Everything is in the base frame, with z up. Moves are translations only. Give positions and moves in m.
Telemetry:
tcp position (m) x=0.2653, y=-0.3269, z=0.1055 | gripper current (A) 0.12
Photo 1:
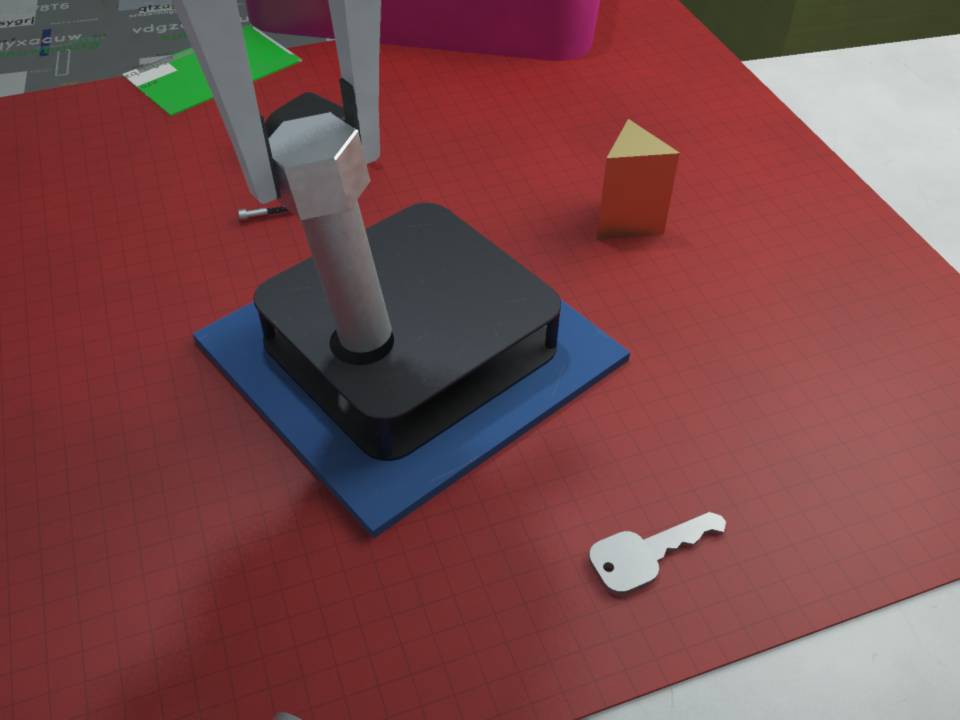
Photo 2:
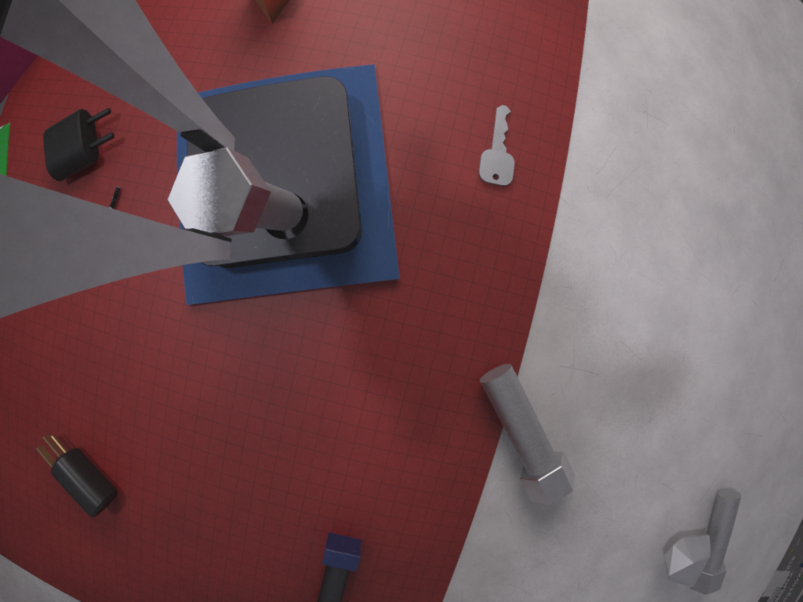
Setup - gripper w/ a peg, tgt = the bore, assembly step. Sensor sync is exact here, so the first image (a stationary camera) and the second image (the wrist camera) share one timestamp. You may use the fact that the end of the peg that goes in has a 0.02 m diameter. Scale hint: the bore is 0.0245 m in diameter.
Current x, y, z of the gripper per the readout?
x=0.2653, y=-0.3269, z=0.1055
